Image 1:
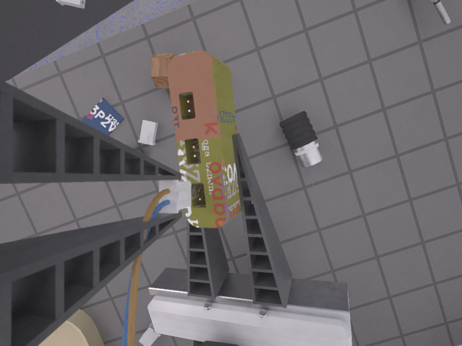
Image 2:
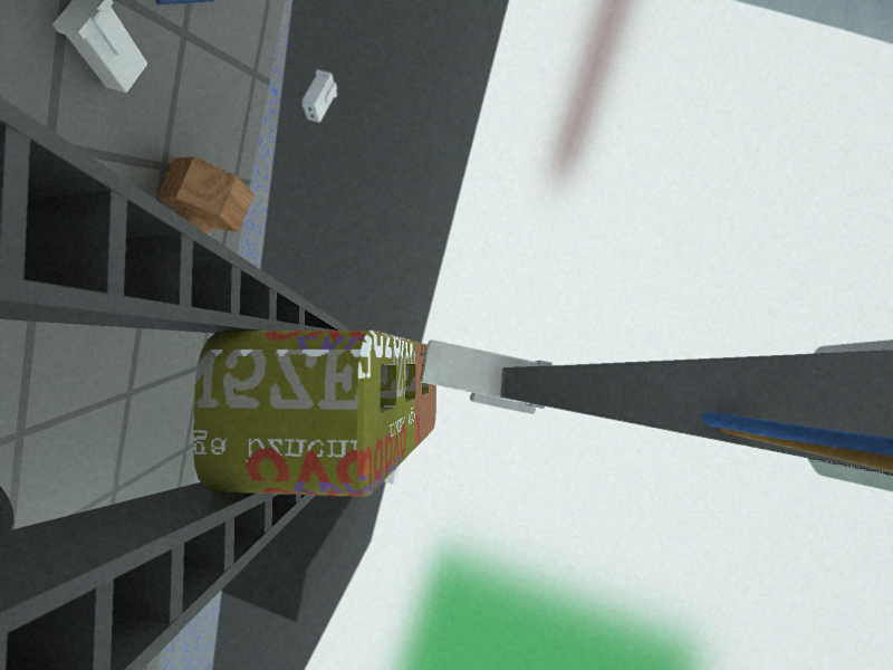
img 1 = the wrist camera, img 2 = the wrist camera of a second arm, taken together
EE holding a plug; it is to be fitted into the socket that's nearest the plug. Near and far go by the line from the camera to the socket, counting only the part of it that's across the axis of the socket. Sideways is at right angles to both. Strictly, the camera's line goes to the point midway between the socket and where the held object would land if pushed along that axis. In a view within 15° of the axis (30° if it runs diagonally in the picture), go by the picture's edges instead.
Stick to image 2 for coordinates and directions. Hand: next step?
Tilt the plug's tail end 11.5 degrees toward the top of the picture and 9.4 degrees toward the viewer, pivoting on its leading end. Turn it 3.3 degrees anticlockwise, as seen from its tail end. Move the plug 4.1 mm toward the bottom of the picture and 2.2 mm toward the viewer. Then slide it straight in.
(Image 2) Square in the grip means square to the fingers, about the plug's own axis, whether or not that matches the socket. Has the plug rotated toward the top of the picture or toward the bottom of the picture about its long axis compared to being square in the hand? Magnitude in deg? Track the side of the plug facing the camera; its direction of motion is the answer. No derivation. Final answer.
0.0 degrees
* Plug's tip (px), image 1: (184, 193)
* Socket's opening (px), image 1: (197, 195)
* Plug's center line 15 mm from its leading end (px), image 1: (171, 195)
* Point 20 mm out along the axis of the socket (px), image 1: (175, 207)
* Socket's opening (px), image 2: (388, 386)
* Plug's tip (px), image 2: (423, 361)
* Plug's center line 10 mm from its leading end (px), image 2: (483, 374)
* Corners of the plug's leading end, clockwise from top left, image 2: (429, 338), (420, 381), (419, 381), (427, 344)
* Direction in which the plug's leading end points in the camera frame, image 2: [-0.98, -0.21, -0.05]
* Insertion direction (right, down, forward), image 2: [-0.99, 0.00, 0.10]
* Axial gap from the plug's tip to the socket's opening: 5.3 mm
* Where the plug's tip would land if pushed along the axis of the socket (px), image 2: (391, 361)
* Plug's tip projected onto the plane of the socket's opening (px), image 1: (189, 191)
